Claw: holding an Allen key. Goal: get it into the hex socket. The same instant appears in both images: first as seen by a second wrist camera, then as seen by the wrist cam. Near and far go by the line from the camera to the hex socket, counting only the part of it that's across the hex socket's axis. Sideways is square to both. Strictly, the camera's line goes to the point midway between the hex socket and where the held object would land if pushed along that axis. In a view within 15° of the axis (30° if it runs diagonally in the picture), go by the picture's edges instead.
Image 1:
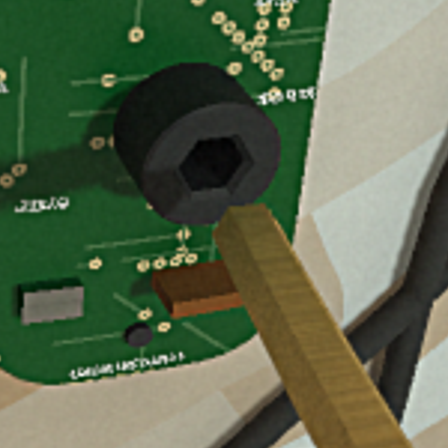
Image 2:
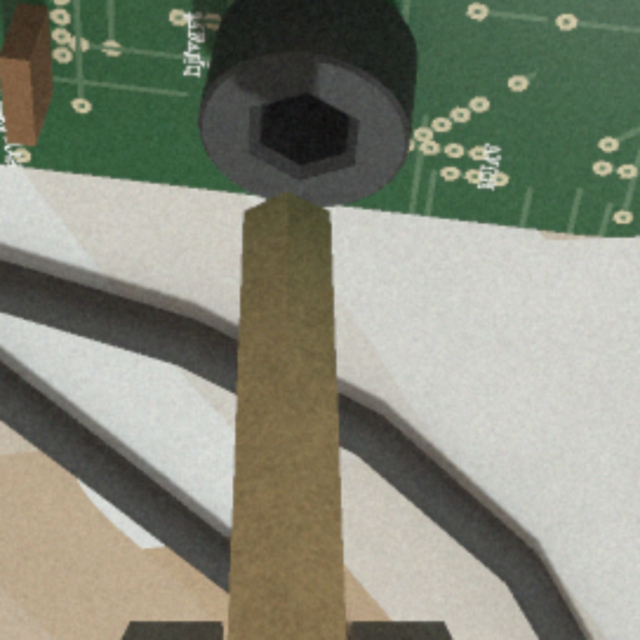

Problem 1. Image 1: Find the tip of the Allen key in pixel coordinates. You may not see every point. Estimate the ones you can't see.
x=245, y=228

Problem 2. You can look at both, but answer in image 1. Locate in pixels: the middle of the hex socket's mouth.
x=214, y=168

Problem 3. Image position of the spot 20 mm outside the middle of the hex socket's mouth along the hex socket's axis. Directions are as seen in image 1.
x=299, y=277

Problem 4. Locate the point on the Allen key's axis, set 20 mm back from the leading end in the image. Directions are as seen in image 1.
x=304, y=340

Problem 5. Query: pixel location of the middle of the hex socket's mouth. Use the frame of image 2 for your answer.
x=302, y=136

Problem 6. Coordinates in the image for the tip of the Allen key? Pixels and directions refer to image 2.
x=287, y=228

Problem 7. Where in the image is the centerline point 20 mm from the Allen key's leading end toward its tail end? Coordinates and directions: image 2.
x=287, y=419

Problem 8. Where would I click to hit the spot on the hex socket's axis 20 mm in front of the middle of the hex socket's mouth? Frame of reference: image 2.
x=270, y=338

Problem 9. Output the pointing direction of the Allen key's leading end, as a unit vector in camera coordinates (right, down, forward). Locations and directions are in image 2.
[0.00, -0.55, 0.83]

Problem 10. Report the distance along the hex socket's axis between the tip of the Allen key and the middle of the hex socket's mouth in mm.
11.1 mm

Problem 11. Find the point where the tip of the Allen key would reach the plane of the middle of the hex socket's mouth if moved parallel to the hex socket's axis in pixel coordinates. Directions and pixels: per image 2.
x=304, y=122

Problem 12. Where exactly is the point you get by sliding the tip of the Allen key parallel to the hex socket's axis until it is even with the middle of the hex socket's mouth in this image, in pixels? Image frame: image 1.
x=201, y=170

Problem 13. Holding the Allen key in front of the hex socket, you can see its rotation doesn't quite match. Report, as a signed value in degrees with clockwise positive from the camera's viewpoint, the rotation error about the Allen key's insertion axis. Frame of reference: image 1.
-4 degrees

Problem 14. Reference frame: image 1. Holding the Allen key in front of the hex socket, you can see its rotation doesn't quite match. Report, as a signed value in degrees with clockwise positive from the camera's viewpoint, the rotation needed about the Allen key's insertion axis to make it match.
+4 degrees

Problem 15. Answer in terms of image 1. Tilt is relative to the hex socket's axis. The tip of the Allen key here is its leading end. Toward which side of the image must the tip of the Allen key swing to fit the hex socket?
Left

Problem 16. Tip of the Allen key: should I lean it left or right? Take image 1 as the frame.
Left.

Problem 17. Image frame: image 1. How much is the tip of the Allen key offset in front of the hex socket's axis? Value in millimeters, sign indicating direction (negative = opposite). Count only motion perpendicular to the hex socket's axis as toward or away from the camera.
0.9

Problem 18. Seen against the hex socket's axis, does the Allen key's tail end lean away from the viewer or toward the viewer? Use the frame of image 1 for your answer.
Toward
